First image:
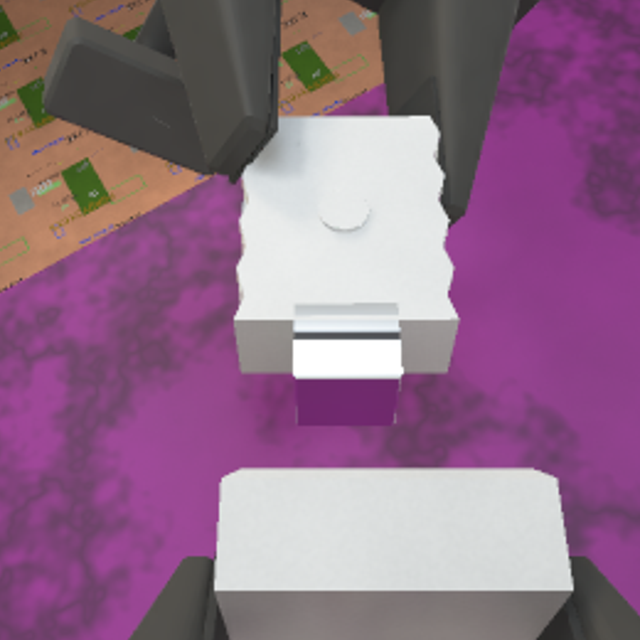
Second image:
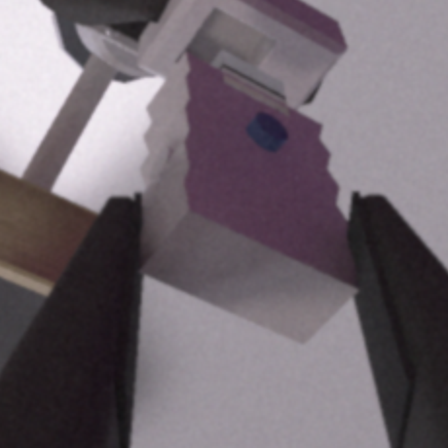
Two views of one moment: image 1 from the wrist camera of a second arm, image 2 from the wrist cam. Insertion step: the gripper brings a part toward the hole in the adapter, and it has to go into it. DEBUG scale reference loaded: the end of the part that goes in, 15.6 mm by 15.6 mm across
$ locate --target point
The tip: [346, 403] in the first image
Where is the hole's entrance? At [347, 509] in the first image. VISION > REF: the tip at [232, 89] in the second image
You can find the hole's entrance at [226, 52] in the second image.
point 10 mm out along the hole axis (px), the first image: [346, 443]
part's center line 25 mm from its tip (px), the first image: [343, 269]
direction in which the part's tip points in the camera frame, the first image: [0.00, 0.83, -0.55]
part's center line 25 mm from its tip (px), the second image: [239, 164]
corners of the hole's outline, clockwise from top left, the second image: [215, 7], [278, 41], [237, 94], [175, 62]
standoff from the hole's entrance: 17 mm
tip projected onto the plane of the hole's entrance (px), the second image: [229, 50]
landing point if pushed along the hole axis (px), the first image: [348, 511]
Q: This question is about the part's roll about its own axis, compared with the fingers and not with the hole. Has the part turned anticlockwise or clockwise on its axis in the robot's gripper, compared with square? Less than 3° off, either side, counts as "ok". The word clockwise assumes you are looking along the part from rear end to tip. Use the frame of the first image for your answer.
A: clockwise
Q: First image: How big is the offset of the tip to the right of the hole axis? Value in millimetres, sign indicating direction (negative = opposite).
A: 0
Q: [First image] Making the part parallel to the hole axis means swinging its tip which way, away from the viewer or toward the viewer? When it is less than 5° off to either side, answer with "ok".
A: ok
